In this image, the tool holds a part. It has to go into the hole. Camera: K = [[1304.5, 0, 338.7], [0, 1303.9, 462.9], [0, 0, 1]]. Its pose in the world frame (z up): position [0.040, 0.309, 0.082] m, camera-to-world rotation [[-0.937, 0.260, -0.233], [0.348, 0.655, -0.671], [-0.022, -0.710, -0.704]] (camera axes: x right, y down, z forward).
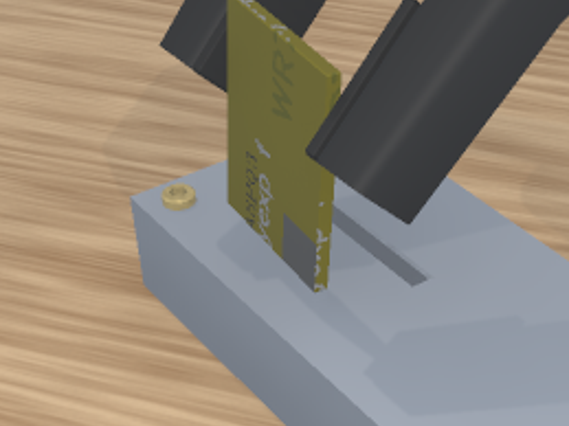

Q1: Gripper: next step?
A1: Tilt the part's upper end 4.7° left, pivoting on its bottom. Roll it 3.1° counterclockwise, as seen from its upper end. Shift the part 13.3 mm right and 6.1 mm away from the camera. Then guide it straight in.

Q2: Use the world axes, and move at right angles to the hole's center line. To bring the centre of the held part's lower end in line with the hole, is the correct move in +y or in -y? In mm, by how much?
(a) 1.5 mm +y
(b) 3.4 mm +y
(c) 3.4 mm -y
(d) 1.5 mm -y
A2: d

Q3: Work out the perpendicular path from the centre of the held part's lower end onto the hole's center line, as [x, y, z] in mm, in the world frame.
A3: [-14.5, -1.5, 0.0]

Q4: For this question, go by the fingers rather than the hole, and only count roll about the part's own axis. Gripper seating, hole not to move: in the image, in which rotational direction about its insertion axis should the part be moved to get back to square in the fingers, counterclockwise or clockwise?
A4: Counterclockwise

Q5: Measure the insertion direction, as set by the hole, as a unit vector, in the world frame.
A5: [0.00, 0.00, -1.00]

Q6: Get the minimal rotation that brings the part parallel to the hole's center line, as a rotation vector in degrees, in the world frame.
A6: [2, 4, 0]

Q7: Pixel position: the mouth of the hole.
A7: [368, 239]

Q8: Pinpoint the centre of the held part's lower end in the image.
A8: [275, 245]

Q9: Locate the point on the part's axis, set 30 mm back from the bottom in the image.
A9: [282, 45]

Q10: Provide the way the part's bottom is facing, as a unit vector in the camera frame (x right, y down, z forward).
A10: [-0.06, 0.71, 0.70]

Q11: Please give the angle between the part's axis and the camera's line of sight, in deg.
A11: 54.6°

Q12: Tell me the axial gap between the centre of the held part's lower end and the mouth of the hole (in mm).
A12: 3.9 mm

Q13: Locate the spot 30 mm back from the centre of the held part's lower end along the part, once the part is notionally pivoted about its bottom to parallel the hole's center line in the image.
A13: [262, 44]

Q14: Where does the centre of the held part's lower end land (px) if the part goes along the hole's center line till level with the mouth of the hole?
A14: [277, 267]
